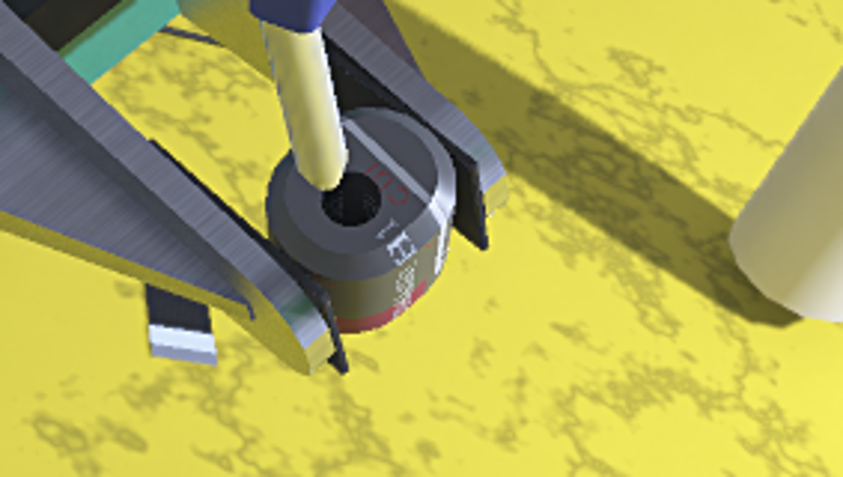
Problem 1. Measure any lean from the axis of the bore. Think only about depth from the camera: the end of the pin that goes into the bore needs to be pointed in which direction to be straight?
Away from the camera

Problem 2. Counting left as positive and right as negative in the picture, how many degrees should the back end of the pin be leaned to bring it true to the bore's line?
-9°

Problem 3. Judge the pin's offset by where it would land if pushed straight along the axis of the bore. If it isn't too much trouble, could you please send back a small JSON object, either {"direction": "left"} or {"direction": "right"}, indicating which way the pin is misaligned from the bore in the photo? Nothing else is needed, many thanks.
{"direction": "left"}

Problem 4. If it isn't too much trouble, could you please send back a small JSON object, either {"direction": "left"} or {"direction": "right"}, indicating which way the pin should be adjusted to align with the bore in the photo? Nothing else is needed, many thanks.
{"direction": "right"}

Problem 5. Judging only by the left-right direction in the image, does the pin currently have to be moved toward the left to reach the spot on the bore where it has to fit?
No

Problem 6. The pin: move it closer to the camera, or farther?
Farther
